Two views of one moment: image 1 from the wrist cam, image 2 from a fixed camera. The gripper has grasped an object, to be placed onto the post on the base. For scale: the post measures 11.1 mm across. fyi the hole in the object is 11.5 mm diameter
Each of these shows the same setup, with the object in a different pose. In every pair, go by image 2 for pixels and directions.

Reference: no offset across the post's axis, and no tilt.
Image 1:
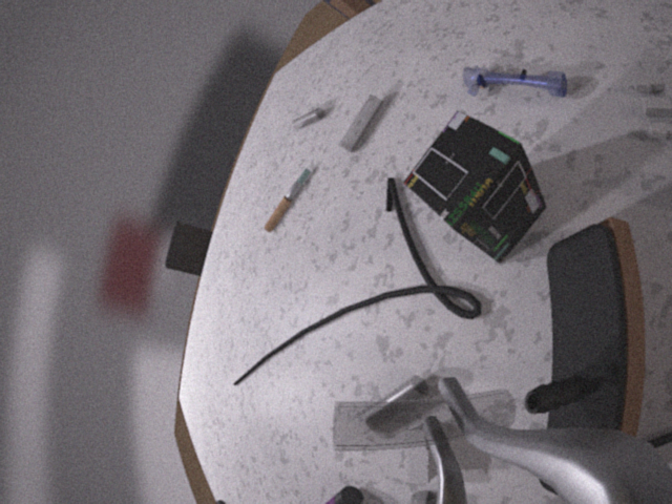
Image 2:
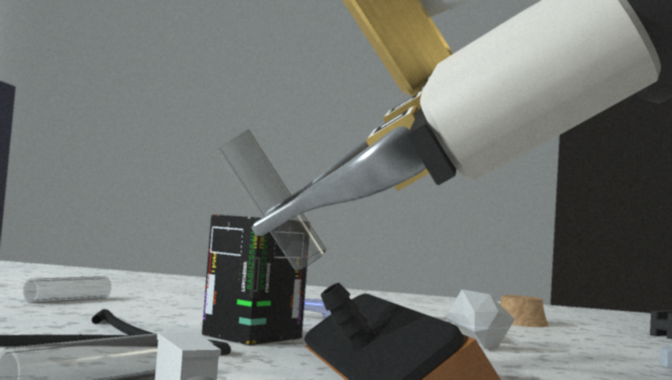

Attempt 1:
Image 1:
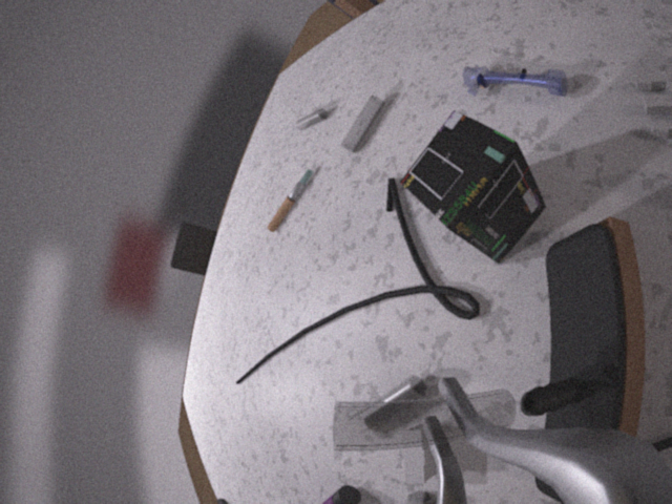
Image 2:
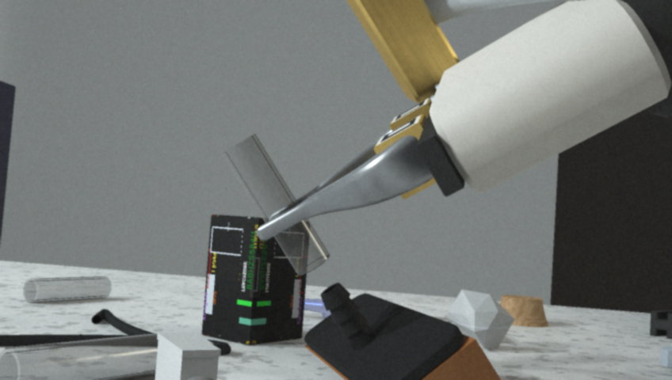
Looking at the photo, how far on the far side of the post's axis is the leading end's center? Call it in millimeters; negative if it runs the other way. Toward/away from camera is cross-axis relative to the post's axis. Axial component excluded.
+0.1

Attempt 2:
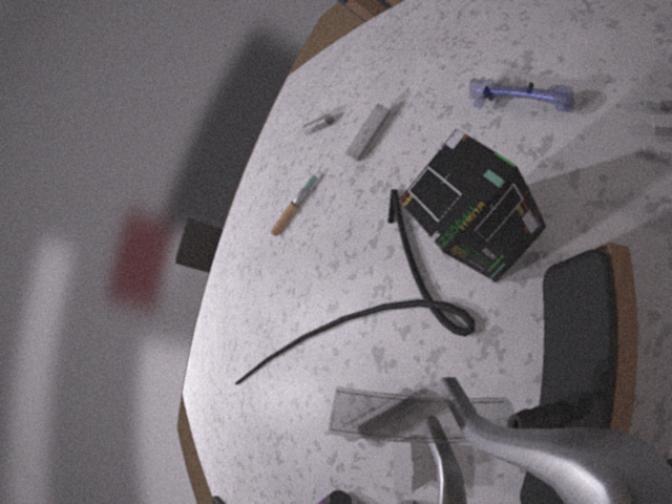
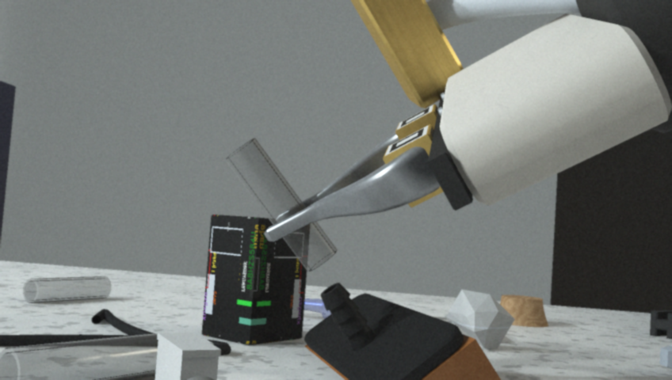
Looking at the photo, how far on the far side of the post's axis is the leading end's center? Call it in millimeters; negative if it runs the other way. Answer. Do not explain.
+5.9

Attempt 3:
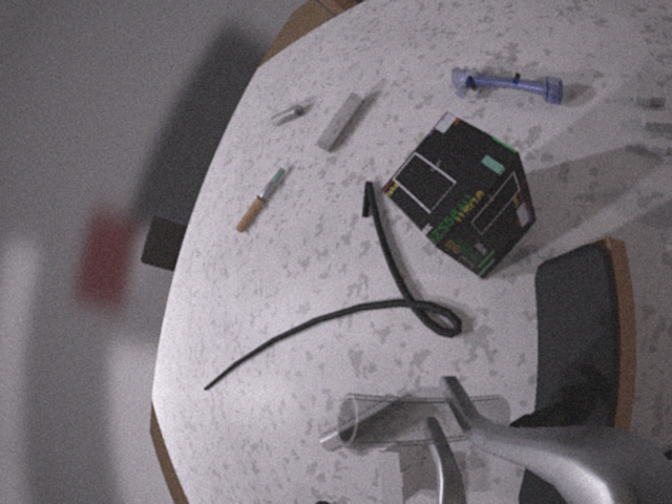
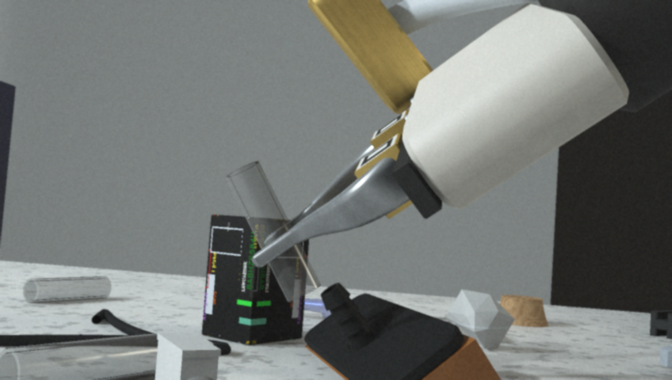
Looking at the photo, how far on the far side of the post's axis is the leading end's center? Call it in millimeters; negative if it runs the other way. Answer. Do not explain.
+4.5

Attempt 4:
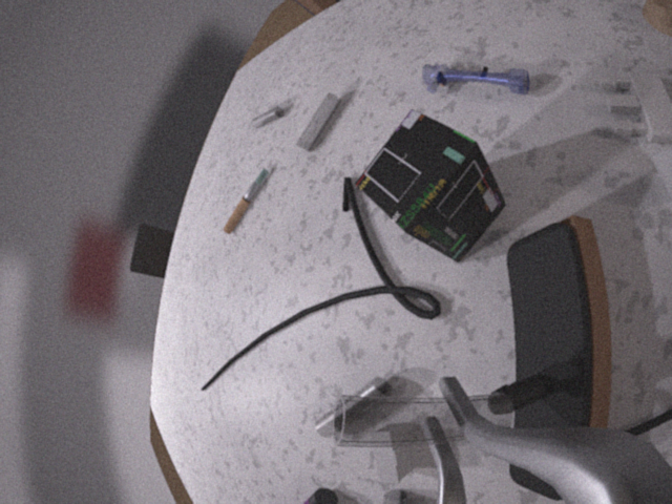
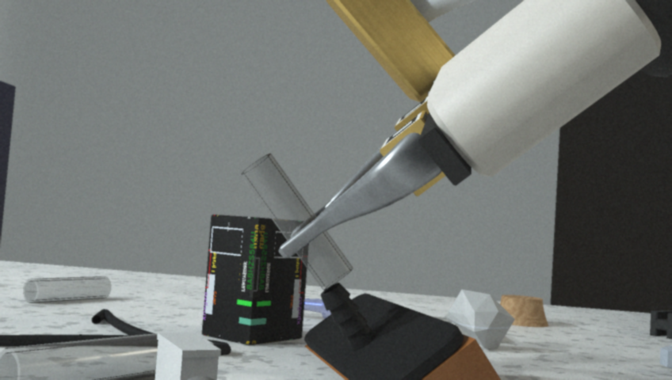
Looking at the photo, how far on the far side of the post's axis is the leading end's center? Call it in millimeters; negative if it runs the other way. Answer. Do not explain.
-1.7
